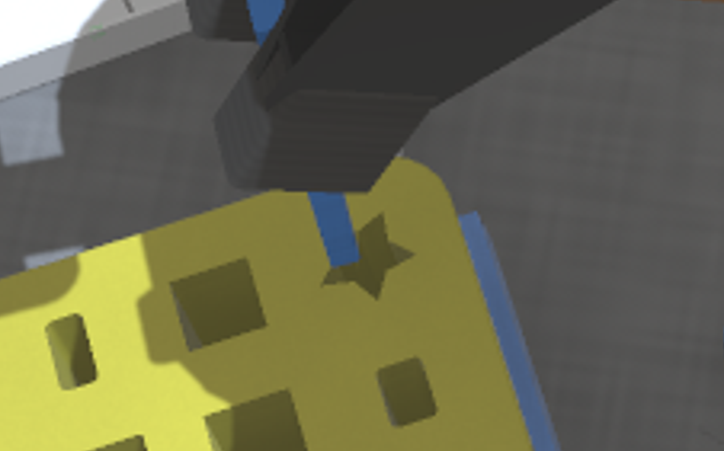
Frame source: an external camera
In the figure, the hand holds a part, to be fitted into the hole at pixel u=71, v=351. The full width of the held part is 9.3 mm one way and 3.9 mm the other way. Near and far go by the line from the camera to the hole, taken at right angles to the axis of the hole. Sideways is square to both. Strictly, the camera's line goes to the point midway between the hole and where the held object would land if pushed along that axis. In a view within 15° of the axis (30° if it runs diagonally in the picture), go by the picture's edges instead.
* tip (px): (338, 233)
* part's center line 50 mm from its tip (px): (271, 19)
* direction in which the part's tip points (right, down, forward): [0.08, 0.41, 0.91]
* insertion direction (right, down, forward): [0.12, 0.38, 0.92]
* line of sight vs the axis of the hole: 30°
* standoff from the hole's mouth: 8.4 mm
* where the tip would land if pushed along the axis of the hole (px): (350, 263)

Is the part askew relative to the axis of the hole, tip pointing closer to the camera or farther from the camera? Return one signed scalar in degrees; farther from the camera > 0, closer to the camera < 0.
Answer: -1

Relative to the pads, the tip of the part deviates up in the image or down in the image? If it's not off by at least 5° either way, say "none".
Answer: none

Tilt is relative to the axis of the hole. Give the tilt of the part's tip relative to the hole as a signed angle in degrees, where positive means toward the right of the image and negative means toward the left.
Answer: -3°

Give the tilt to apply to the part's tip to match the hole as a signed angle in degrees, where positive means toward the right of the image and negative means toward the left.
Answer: +3°
